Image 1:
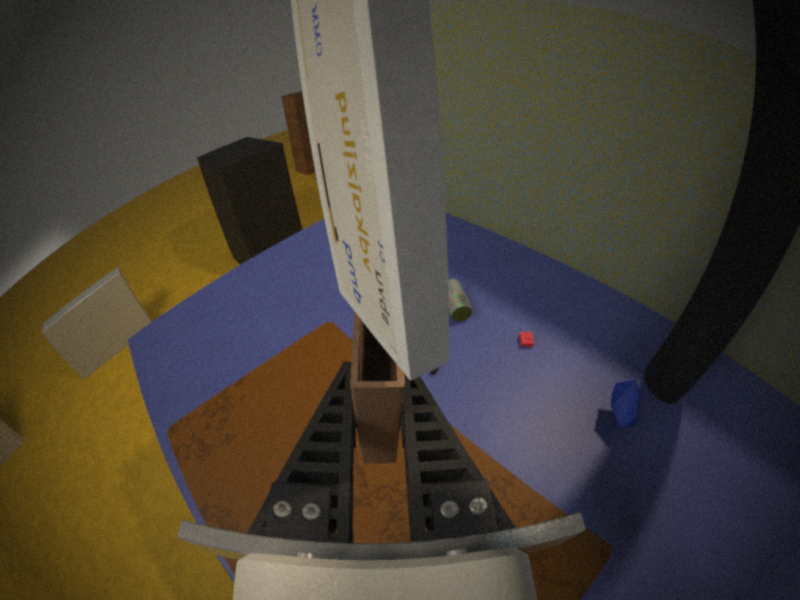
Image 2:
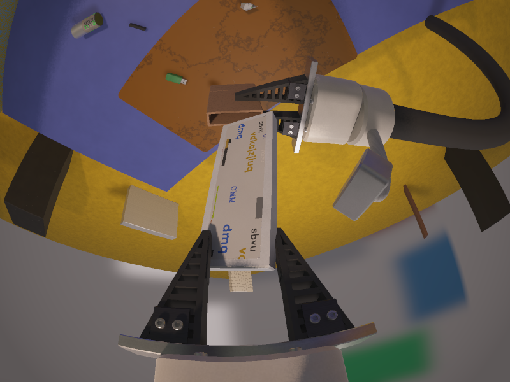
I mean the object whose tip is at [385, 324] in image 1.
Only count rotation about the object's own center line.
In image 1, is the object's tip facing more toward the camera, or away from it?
away
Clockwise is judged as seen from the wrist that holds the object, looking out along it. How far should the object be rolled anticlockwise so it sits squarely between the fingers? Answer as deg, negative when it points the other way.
-26
